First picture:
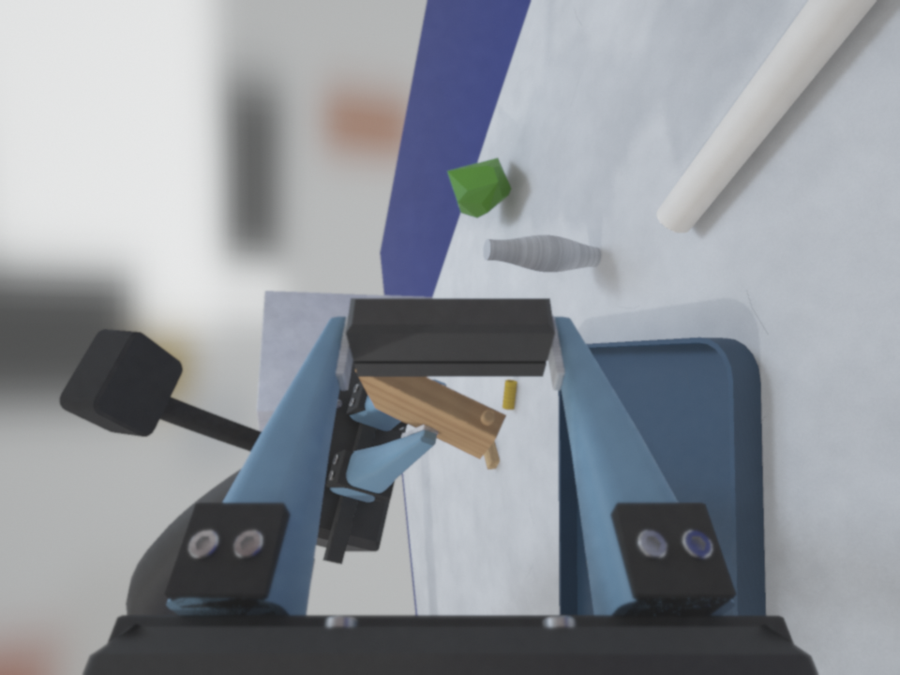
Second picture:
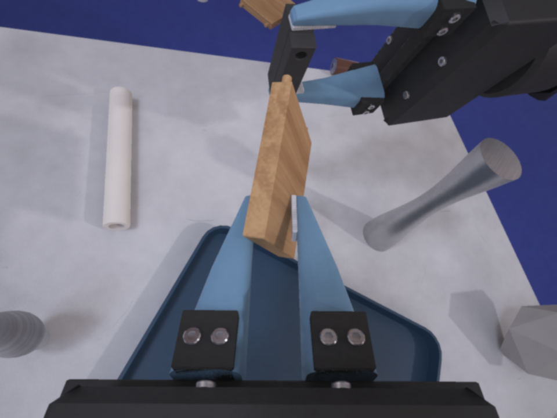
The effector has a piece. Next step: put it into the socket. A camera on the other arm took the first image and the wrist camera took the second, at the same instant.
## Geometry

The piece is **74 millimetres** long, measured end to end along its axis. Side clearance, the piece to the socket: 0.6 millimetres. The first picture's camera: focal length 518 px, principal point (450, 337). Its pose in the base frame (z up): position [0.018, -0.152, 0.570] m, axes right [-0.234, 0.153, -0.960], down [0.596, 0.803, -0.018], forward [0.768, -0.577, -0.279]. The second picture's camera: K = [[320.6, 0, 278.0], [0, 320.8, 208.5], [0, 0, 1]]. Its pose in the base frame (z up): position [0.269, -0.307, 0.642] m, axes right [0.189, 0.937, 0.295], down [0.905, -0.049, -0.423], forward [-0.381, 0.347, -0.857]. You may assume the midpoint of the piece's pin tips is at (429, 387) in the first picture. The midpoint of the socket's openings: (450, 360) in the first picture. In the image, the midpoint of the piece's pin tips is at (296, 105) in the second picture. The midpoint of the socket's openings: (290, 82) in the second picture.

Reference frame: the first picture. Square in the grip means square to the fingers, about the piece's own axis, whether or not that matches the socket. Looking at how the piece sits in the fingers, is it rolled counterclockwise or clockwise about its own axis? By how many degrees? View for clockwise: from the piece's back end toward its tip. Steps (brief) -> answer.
Across its tip, its midline runs from (366, 357) to (494, 418)
Square in the fingers, that would run from (360, 374) to (500, 400)
So it's rolled about 15° counterclockwise
Final answer: counterclockwise, 15°

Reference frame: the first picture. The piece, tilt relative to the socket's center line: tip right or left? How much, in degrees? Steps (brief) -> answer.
Tip at (429, 387)
50 mm back along its center line: (430, 415)
If it were straight, that would be at (433, 449)
The difference has a component of 2.2 px left
At about 2.41 px/mm, that's 2.2 / 2.41 = 0.9 mm
Its back end leans asin(0.9 / 50) = 1° that way, so its tip points right
Final answer: right, 1°

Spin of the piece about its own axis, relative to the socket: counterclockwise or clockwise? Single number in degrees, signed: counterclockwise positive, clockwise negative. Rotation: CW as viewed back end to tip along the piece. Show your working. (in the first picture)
Across its tip, its midline runs from (366, 357) to (494, 418)
Matched to the socket, that would run from (358, 386) to (501, 388)
So it's rolled about 25° counterclockwise
Final answer: 25

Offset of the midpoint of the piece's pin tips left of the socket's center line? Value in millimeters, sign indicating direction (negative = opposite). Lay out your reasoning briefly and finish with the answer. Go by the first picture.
Tip at (429, 387), socket at (450, 360)
Gap along the axis ≈ 17.0 mm
Pushed straight in, it lands at (428, 359)
Its miss has a component of 22.3 px left
Scale that way ≈ 3.29 px/mm
Offset = 22.3 / 3.29 = 6.8 mm
Final answer: 6.8

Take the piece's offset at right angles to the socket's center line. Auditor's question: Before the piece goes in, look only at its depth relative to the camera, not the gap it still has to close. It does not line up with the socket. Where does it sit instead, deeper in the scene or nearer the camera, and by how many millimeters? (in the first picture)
Deeper in the scene, 0.7 mm

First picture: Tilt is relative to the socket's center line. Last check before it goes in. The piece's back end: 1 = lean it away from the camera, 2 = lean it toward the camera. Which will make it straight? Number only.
2
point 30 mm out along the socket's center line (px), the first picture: (450, 407)
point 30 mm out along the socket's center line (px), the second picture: (297, 134)
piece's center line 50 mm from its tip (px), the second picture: (281, 199)
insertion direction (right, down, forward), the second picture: [-0.11, -0.98, 0.17]
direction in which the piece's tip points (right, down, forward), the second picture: [0.16, -0.96, 0.24]
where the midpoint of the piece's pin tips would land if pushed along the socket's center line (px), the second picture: (292, 74)

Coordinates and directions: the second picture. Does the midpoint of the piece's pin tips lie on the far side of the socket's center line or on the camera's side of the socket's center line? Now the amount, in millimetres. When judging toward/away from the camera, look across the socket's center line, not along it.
camera's side, 6.6 mm
